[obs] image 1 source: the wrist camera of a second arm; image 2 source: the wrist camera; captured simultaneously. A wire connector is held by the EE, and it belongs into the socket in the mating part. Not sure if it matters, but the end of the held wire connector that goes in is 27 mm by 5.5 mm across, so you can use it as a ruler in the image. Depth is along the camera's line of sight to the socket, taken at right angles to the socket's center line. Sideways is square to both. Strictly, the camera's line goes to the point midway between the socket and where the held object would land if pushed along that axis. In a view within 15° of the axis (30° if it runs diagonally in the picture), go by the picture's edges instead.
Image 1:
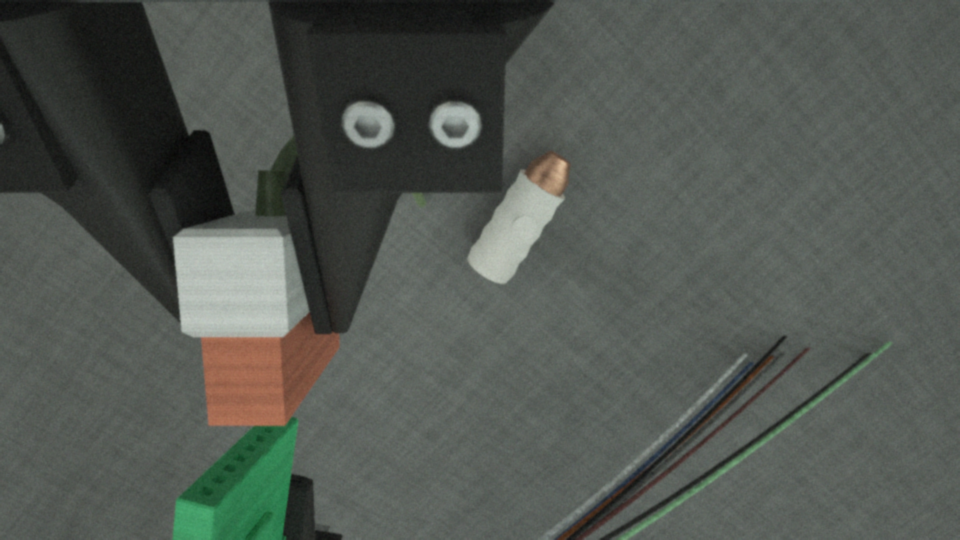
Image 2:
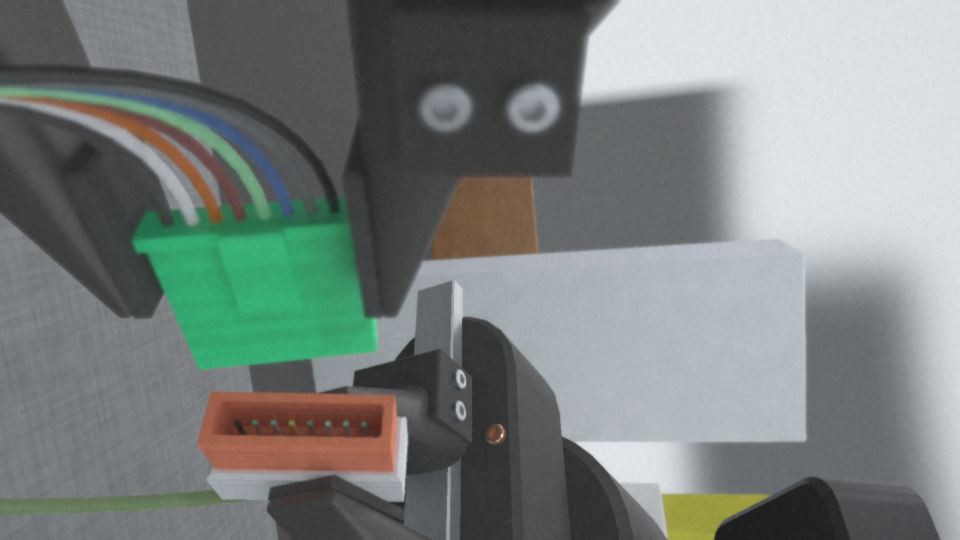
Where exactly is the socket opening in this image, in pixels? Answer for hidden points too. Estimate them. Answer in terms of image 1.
(284, 379)
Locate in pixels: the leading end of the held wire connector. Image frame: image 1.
(245, 452)
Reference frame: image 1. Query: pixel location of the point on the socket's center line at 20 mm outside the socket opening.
(292, 506)
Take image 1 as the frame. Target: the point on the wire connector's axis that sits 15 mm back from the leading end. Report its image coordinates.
(235, 538)
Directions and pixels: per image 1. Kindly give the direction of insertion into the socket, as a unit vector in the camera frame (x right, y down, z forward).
[0.00, -0.98, -0.19]
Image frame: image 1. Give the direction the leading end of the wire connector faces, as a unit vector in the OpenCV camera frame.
[0.19, -0.95, -0.23]
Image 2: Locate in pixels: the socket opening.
(299, 419)
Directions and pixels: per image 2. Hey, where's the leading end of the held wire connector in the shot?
(290, 348)
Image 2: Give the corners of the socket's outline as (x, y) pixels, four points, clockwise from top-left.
(218, 400), (384, 403), (381, 437), (209, 434)
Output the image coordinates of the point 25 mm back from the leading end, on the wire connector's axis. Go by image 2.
(254, 222)
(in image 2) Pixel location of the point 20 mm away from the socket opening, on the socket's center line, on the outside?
(276, 360)
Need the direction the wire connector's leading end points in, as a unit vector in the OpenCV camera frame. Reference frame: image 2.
[-0.01, 0.74, 0.67]
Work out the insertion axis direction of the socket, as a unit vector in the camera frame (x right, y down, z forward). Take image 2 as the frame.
[-0.06, 0.60, 0.80]
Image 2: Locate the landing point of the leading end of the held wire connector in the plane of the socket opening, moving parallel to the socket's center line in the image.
(302, 382)
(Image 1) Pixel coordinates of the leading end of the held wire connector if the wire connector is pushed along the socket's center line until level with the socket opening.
(240, 378)
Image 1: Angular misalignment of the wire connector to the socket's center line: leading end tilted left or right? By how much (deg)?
Right, 9°
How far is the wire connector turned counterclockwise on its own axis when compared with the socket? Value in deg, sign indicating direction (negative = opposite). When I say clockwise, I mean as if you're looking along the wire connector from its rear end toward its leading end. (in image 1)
7
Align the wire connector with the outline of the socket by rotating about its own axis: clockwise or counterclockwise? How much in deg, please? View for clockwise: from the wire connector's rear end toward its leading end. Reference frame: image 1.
Clockwise, 7°
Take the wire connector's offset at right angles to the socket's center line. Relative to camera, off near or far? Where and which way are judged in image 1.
Far
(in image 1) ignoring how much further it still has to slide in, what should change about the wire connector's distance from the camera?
make it closer
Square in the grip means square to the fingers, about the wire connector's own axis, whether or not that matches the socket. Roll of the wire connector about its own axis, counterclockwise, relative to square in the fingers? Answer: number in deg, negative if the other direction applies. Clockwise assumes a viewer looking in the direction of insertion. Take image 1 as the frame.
8
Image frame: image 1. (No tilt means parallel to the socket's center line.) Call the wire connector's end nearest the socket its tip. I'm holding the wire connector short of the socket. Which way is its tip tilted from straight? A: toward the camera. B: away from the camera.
A
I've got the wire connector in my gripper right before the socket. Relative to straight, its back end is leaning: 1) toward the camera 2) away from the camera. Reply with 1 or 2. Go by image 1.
2
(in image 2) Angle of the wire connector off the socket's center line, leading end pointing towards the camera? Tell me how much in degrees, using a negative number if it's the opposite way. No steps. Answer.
11
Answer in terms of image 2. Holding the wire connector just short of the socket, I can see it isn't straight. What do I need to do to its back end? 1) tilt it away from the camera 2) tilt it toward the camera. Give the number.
2
